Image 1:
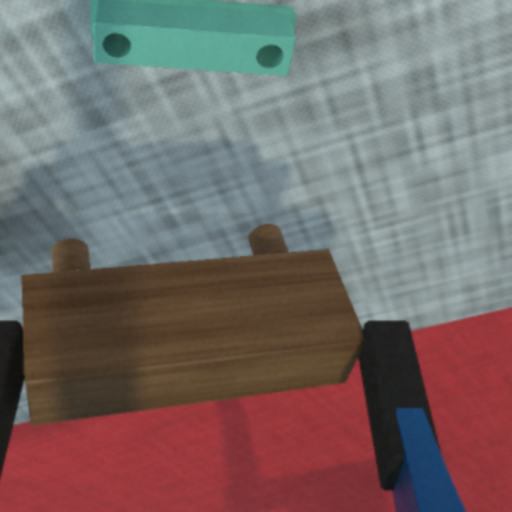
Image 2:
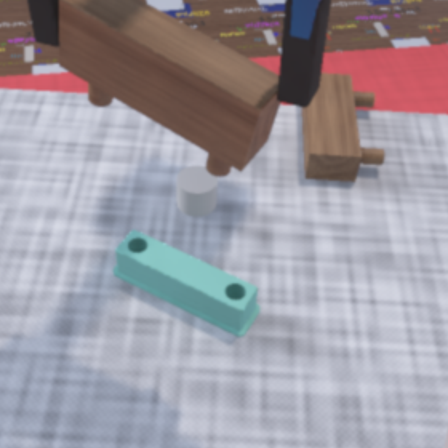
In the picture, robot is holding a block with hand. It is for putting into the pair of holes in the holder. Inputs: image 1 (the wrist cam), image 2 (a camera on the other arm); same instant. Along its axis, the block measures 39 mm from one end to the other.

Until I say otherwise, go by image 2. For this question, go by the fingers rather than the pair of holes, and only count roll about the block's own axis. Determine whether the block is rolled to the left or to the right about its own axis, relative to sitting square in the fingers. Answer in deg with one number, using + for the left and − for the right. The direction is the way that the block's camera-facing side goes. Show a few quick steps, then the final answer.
Across its leading end, its midline runs from [90, 94] to [228, 174]
Square in the fingers, that would run from [84, 100] to [233, 167]
So it's rolled about 8° to the left
Final answer: 8

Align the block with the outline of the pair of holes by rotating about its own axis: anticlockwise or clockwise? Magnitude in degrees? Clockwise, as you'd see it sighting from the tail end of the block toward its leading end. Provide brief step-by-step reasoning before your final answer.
Across its leading end, its midline runs from [90, 94] to [228, 174]
Matched to the pair of holes, that would run from [89, 94] to [229, 173]
So it's rolled about 1° clockwise
Final answer: anticlockwise, 1°

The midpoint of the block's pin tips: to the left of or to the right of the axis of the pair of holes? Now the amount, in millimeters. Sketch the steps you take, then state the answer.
Leading end at [158, 133], pair of holes at [185, 267]
Gap along the axis ≈ 73.9 mm
Pushed straight in, it lands at [163, 271]
Its miss has a component of 21.9 px to the left
Scale that way ≈ 2.41 px/mm
Offset = 21.9 / 2.41 = 9.1 mm
Final answer: left, 9.1 mm

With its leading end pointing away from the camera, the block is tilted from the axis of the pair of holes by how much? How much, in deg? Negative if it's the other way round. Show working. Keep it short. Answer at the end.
If it were straight, the block would be seen about 50° from end-on
It's seen about 45° from end-on
Its tail end leans 50 - 45 = 5° nearer to the camera, so its leading end points further from the camera
Final answer: 5

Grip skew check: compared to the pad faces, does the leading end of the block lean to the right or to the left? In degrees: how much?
left, 12°

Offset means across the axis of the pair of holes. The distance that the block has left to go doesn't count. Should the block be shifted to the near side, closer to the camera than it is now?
No

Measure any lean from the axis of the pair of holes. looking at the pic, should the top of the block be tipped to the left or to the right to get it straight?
left

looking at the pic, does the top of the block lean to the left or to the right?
right
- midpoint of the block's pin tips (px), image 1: [170, 240]
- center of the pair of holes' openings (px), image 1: [194, 51]
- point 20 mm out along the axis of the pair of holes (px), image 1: [195, 89]
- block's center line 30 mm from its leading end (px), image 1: [193, 345]
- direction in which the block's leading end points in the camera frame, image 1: [-0.22, -0.72, 0.66]
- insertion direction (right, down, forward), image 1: [-0.05, -0.72, 0.69]
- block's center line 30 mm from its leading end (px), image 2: [169, 63]
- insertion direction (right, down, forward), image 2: [-0.04, 0.68, 0.73]
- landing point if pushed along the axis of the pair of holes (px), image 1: [171, 67]
